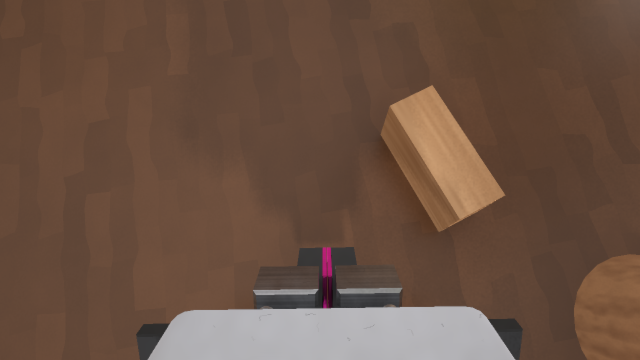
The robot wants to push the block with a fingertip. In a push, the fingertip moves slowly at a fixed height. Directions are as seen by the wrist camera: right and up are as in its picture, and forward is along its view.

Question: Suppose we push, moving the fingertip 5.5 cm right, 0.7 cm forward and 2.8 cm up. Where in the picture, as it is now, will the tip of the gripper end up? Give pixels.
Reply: [461, 196]

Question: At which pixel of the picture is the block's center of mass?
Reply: [435, 161]

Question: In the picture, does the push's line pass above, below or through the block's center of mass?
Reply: Below it

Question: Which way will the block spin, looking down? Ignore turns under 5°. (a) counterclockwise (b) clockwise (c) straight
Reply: a

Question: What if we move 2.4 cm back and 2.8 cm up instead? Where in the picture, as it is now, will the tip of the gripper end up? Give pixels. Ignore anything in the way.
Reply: [328, 202]
